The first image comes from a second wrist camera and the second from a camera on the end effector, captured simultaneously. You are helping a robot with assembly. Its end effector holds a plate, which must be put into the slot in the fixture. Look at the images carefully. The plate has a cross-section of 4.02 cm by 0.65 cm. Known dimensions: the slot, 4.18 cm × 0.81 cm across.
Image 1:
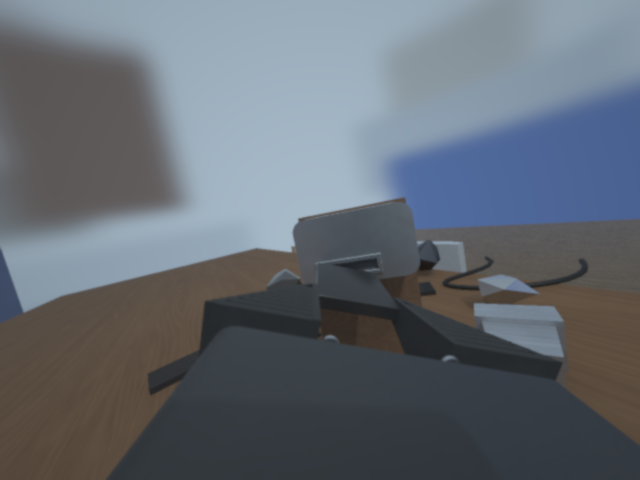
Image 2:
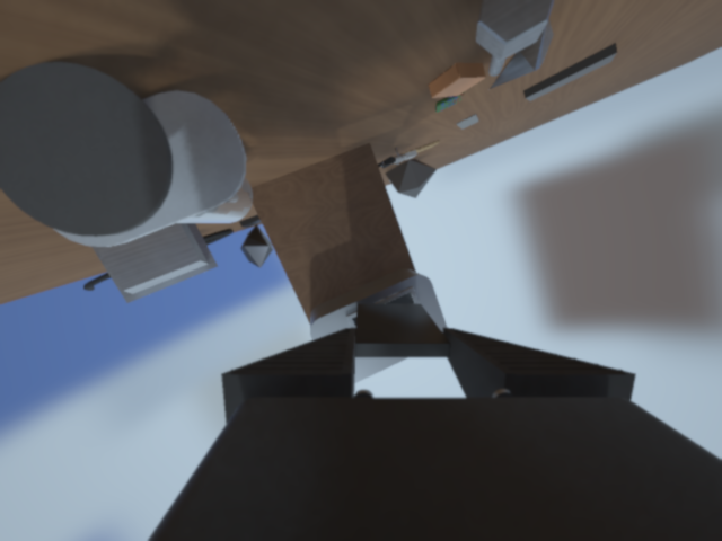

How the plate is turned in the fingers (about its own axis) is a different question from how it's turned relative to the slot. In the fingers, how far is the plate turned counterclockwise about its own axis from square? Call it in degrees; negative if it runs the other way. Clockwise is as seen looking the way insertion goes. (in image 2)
0

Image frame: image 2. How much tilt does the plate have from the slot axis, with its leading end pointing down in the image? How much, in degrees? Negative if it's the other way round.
-1

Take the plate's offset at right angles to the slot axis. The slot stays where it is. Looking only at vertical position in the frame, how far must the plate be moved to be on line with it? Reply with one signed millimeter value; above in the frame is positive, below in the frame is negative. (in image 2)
-2.5 mm

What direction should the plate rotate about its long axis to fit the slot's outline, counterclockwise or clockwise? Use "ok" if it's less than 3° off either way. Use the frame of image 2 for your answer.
Counterclockwise

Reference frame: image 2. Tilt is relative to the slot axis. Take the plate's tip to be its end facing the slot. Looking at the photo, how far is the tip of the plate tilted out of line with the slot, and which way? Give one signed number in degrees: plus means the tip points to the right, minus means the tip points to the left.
10°
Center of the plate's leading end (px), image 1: (344, 271)
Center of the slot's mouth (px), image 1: (348, 267)
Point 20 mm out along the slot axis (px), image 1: (347, 275)
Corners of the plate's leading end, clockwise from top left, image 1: (318, 262), (373, 272), (371, 281), (316, 271)
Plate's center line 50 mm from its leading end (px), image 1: (355, 301)
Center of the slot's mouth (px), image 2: (384, 310)
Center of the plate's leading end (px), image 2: (388, 308)
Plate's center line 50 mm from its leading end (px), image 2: (400, 343)
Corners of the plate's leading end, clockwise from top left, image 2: (357, 303), (420, 303), (420, 313), (357, 313)
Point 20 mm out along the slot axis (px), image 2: (393, 321)
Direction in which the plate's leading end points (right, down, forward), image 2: [0.00, -0.17, 0.99]
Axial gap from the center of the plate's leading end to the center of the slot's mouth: 4.3 mm
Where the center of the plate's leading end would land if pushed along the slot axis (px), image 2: (387, 306)
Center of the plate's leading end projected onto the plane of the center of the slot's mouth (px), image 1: (345, 270)
